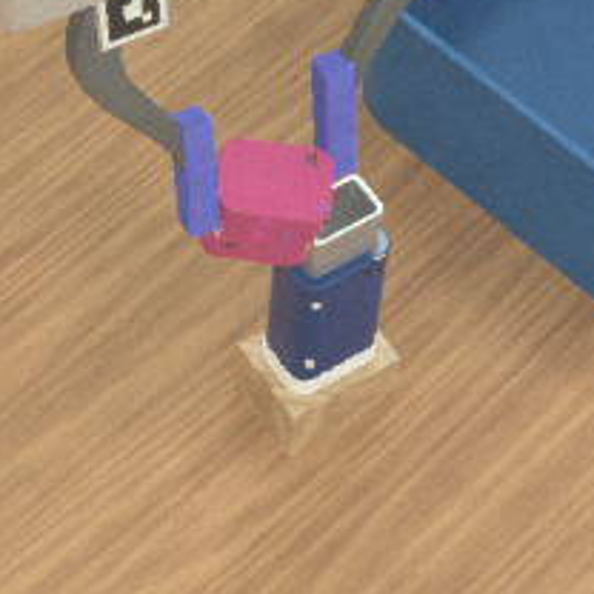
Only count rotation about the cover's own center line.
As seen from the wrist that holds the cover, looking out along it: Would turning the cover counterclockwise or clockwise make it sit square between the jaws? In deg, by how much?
31° counterclockwise
